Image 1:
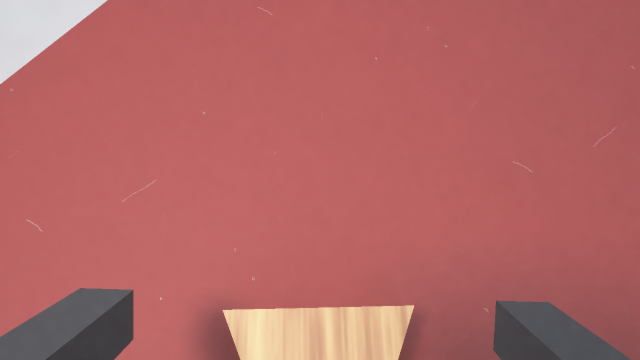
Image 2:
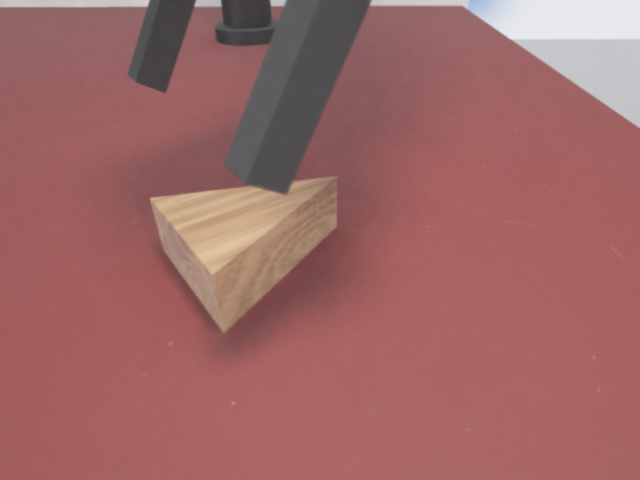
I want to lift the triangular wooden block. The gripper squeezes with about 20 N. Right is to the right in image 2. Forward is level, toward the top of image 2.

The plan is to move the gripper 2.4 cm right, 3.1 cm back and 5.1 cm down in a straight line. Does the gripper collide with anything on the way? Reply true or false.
true
